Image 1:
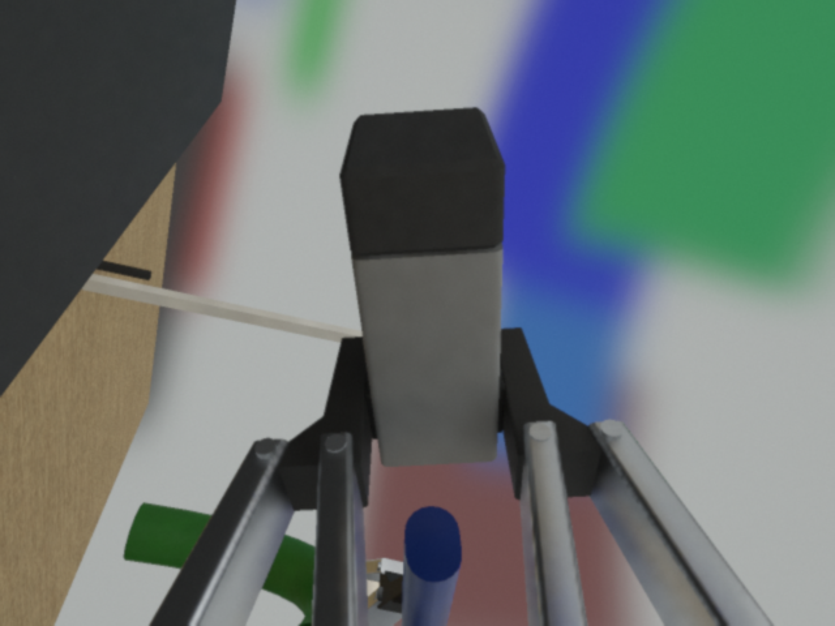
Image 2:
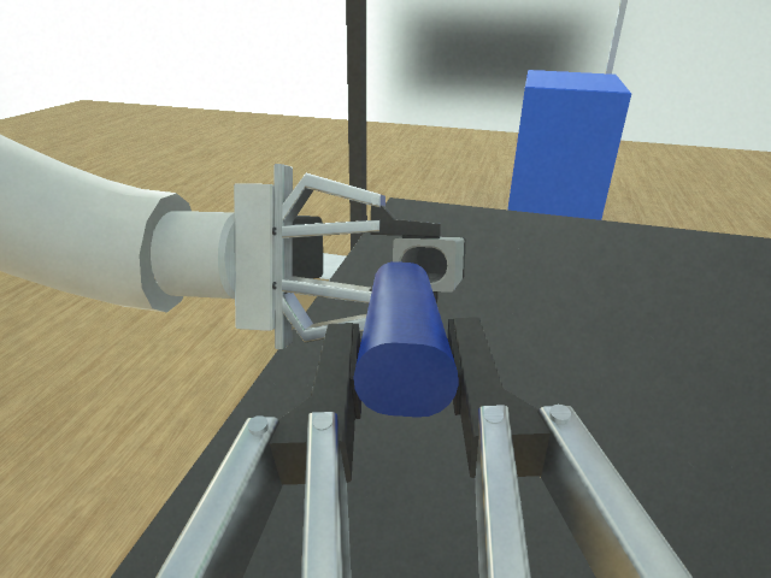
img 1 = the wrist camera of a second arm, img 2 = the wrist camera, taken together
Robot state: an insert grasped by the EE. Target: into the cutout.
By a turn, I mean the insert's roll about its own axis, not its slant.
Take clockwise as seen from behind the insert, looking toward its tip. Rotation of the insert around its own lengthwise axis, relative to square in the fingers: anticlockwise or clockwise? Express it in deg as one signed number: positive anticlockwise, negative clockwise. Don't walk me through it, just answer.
-6
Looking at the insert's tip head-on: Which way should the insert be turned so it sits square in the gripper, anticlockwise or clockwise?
Clockwise
